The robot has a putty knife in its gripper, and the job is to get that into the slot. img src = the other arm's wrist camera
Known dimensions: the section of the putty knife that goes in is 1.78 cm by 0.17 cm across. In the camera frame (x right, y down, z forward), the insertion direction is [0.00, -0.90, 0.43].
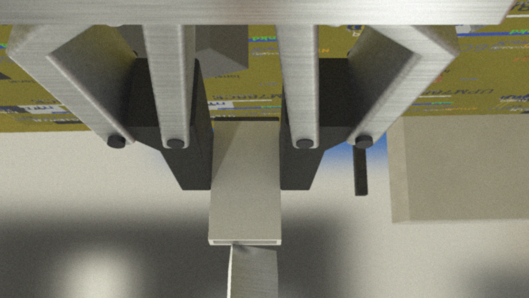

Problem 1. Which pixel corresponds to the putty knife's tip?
(254, 247)
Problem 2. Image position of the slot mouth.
(245, 242)
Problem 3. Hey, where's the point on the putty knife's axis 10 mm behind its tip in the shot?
(253, 279)
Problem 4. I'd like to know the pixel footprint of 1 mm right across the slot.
3.2
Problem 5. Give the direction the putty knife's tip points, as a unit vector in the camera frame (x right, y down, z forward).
[0.01, -0.91, 0.40]
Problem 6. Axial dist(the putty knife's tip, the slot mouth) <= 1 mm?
Yes
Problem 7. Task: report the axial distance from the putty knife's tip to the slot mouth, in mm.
0.2
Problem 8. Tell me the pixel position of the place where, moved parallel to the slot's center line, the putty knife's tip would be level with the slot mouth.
(254, 246)
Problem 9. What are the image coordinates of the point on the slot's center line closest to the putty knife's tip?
(245, 243)
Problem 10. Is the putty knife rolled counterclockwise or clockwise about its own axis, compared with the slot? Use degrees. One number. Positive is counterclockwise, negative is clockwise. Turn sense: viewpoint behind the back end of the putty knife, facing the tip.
-35
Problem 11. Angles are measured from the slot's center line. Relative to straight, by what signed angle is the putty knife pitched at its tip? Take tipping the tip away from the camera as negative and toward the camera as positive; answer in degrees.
+2°
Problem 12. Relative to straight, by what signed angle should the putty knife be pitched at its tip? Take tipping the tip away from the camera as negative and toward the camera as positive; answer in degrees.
-2°
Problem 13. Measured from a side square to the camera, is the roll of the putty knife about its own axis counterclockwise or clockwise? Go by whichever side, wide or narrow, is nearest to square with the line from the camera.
Clockwise
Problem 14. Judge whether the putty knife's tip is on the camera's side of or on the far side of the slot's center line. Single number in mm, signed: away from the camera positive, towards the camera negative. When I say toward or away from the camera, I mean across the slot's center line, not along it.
5.5
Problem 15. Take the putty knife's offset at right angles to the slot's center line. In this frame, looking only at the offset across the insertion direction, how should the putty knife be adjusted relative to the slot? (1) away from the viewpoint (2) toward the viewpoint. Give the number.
2
